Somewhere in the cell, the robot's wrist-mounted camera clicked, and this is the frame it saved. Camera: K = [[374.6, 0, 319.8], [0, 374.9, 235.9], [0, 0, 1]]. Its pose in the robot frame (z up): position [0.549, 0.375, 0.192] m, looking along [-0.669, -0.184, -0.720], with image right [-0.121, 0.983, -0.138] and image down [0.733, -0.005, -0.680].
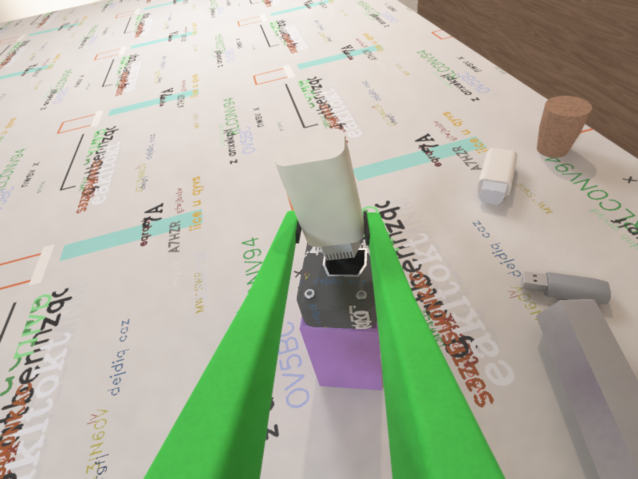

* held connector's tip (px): (340, 246)
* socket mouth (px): (344, 261)
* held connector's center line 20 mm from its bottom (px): (329, 211)
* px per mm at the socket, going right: 2.5
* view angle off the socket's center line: 39 degrees
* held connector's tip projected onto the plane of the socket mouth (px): (342, 260)
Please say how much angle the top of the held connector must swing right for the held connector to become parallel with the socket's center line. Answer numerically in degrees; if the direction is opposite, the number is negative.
6
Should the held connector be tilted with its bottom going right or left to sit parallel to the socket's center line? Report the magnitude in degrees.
6 degrees left
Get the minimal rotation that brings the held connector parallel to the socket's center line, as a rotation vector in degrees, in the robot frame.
[-5, -4, 0]
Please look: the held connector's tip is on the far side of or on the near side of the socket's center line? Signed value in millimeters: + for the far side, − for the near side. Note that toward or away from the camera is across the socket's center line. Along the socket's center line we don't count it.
1.1
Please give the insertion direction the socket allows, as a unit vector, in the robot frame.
[0.00, 0.00, -1.00]
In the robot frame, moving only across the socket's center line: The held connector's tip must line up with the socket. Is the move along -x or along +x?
+x
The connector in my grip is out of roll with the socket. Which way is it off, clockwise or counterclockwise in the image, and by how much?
Counterclockwise, by 4°.
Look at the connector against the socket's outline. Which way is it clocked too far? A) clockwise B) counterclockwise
B
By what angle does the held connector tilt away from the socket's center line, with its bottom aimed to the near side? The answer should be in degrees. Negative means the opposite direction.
-3
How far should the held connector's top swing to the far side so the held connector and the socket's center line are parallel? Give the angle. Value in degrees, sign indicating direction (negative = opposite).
3
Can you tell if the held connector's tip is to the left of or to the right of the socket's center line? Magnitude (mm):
0.7 mm left
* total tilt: 6 degrees
